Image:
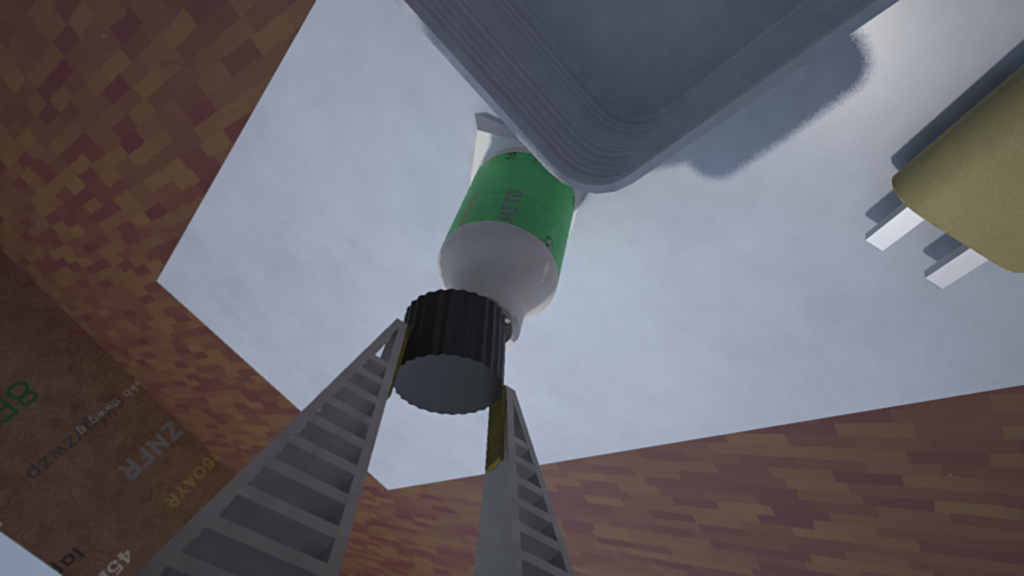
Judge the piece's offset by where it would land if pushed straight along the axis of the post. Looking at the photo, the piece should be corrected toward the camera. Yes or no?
No
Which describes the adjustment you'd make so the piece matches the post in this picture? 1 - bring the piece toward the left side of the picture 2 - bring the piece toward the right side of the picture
2
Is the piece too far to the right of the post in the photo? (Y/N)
N
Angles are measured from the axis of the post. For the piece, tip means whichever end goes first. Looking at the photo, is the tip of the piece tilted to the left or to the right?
To the left.
